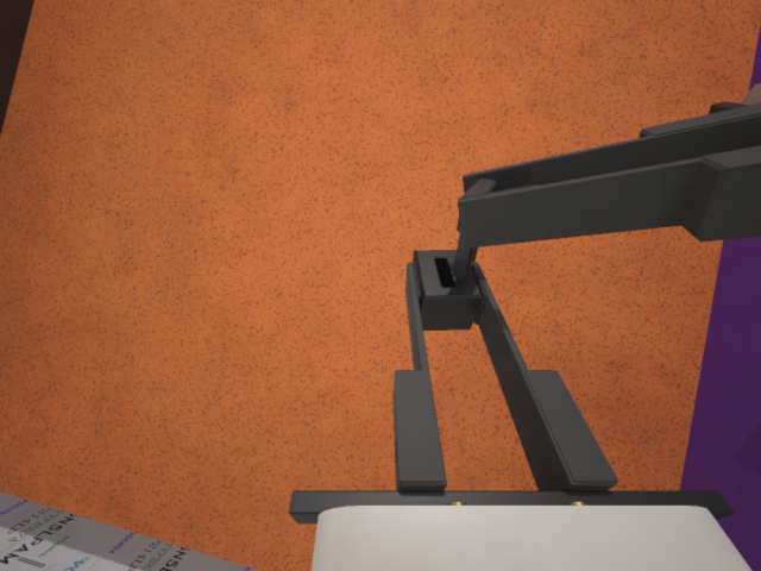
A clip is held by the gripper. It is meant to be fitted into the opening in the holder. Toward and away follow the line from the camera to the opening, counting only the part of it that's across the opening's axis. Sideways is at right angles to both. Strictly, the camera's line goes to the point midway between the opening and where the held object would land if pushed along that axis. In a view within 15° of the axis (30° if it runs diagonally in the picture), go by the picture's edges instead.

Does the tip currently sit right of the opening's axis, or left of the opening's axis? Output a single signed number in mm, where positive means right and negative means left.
10.2

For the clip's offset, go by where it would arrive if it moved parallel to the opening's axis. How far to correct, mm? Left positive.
10.2 mm

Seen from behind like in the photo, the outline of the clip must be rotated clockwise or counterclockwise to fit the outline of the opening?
counterclockwise

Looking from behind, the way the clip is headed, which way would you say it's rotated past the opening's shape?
Clockwise.

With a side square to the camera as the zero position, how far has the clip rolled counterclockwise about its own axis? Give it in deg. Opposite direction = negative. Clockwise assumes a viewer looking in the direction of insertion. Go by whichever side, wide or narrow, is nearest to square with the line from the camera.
-12

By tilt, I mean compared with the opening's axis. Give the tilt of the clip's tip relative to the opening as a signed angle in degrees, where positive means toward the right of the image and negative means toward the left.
+4°

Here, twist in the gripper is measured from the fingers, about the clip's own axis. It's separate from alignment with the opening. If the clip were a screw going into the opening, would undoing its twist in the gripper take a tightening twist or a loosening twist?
It would take a loosening twist of 15 degrees.

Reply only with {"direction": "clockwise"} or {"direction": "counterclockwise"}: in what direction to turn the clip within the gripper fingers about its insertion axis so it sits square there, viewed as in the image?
{"direction": "counterclockwise"}

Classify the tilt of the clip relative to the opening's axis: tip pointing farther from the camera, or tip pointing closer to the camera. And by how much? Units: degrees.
7° closer

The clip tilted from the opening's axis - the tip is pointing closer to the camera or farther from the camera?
closer

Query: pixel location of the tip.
x=464, y=267

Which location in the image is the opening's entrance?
x=444, y=271

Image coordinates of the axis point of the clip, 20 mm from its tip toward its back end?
x=470, y=236

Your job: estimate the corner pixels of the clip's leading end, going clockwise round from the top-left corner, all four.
x=464, y=257, x=475, y=260, x=463, y=279, x=451, y=275

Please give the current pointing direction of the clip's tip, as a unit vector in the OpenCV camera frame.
[0.02, 0.78, 0.63]

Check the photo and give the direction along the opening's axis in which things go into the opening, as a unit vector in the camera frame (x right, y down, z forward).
[0.00, 0.69, 0.72]

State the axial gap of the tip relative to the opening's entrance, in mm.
3.3

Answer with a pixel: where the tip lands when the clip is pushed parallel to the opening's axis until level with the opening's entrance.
x=462, y=271

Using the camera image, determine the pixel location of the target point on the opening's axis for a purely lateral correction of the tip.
x=445, y=267
